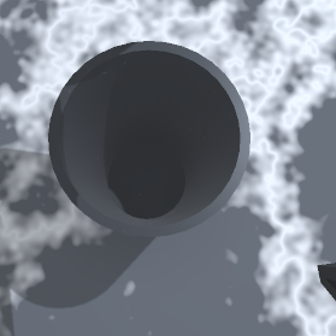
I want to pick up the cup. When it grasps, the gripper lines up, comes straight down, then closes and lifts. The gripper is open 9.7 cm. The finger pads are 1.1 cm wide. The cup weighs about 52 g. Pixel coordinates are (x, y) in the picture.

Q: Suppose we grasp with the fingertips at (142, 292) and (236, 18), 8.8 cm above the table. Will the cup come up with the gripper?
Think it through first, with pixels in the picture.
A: Way in: clear.
Between the pads: nothing. They close 0.6 cm short of it.
Answer: No
